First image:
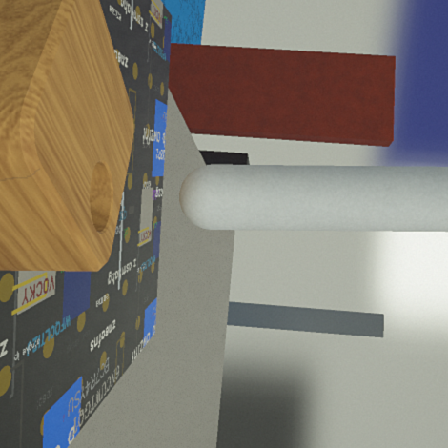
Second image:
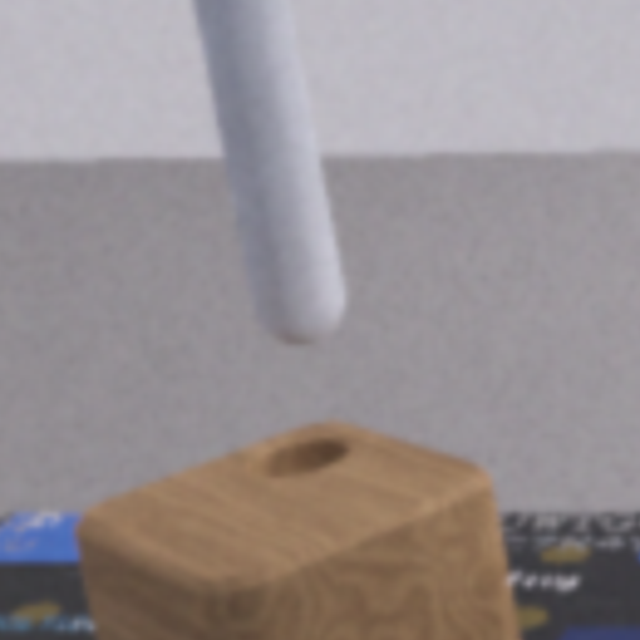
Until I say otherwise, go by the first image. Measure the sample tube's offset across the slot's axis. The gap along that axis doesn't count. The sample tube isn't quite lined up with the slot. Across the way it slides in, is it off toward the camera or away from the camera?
toward

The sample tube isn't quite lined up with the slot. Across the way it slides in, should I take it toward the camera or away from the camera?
away
